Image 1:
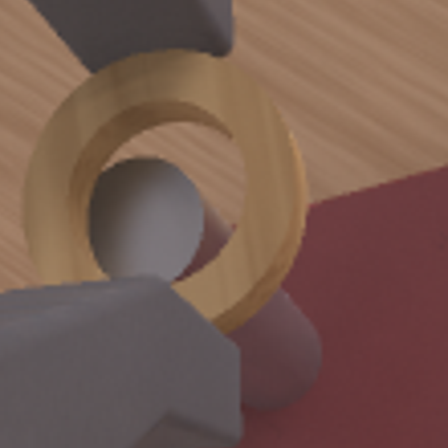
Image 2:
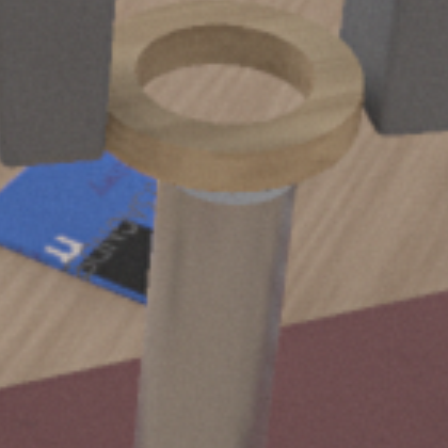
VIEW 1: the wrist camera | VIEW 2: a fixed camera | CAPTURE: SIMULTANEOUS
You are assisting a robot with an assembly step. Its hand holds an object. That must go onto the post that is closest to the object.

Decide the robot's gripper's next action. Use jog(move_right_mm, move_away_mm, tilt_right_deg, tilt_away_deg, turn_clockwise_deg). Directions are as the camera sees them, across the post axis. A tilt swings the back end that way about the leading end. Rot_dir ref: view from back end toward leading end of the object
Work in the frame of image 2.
jog(1.1, -4.1, 2, 0, 0)
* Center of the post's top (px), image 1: [138, 225]
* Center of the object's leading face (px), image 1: [172, 213]
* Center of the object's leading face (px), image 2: [222, 113]
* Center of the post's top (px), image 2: [229, 163]
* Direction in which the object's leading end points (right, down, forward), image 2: [-0.06, 0.89, 0.44]
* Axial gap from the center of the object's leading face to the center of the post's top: 2.6 mm
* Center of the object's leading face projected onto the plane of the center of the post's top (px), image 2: [220, 136]
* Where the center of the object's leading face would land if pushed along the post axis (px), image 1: [181, 223]
